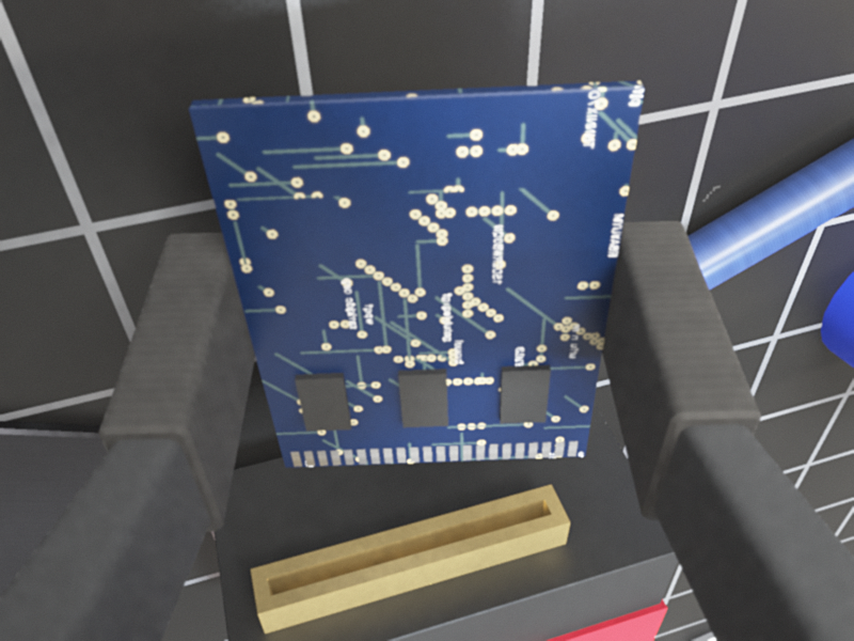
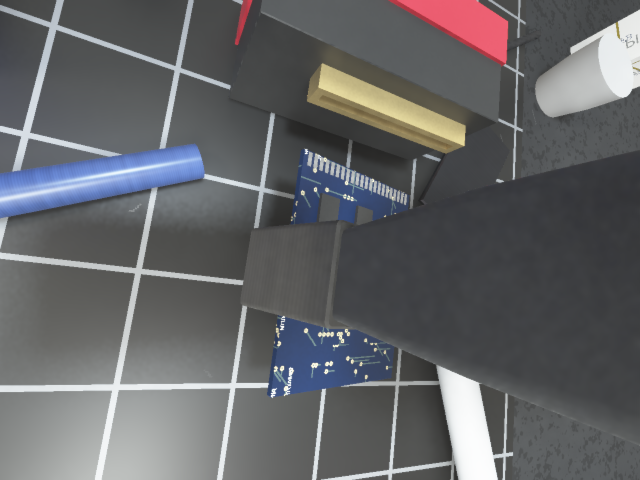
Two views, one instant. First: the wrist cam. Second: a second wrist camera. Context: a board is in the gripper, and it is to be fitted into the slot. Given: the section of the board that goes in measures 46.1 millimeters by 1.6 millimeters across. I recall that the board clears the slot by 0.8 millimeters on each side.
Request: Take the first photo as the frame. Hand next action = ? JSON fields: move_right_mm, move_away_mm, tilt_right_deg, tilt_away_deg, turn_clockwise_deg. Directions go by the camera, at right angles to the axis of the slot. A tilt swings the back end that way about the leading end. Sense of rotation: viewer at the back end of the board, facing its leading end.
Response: {"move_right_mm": -3.9, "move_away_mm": -5.7, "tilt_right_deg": 1, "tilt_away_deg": -2, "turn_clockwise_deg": -16}
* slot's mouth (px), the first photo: (413, 545)
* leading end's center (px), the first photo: (434, 458)
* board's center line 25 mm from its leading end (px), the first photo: (428, 344)
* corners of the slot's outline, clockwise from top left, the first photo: (267, 578), (544, 499), (551, 514), (270, 596)
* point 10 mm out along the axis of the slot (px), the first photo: (411, 512)
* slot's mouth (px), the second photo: (391, 125)
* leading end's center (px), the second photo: (362, 175)
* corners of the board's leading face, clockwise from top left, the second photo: (302, 149), (306, 148), (408, 194), (404, 194)
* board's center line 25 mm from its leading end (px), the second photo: (353, 258)
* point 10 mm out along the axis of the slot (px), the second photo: (388, 156)
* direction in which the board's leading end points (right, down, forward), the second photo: [0.13, -0.99, 0.11]
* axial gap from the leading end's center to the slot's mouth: 16.0 mm
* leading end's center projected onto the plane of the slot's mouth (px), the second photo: (368, 125)
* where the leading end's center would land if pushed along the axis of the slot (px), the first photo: (435, 514)
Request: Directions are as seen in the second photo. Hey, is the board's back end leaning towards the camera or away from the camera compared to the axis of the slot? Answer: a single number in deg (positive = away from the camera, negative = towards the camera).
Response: +2.1
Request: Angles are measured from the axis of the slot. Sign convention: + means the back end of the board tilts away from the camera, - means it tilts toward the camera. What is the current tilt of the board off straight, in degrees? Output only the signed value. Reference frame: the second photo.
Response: +2.1
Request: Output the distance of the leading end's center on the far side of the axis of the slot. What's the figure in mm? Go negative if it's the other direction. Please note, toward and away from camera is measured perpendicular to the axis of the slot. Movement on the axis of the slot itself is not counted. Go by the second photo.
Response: +1.0
